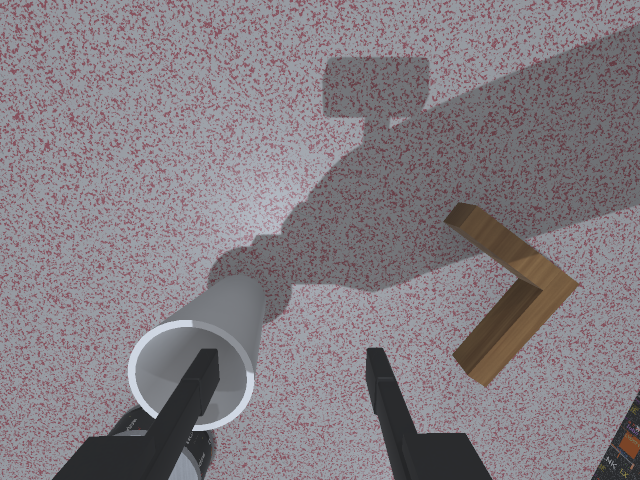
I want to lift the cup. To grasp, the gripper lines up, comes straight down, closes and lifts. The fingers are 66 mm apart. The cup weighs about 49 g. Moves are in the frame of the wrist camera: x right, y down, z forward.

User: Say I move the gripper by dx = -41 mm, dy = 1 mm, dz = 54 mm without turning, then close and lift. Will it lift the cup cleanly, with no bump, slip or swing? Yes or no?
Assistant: No
